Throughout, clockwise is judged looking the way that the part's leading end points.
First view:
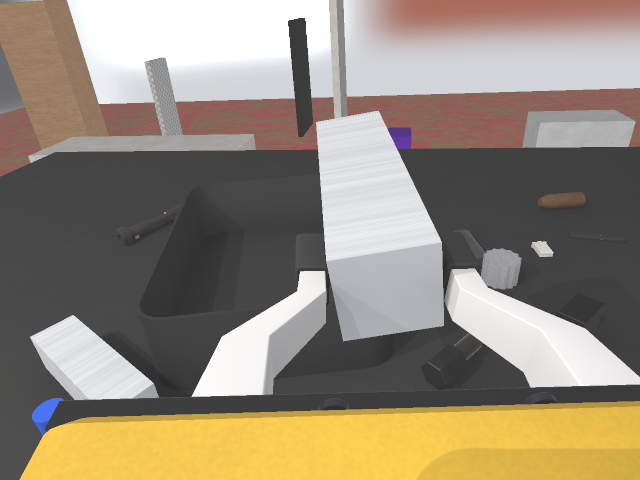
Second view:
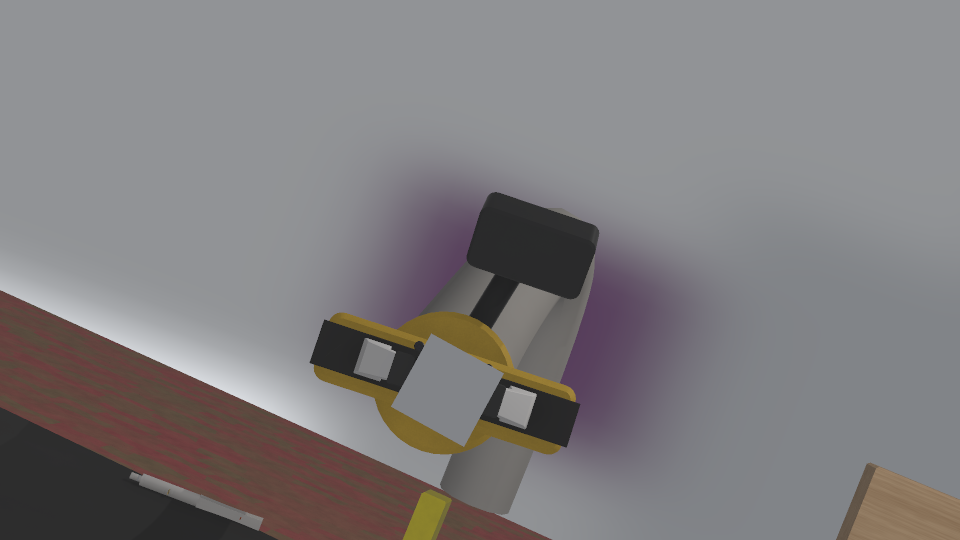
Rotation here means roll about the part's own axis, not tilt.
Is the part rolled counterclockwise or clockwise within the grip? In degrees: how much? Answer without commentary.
11 degrees counterclockwise
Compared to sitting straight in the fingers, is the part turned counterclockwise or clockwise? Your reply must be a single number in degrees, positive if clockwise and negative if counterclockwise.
-11
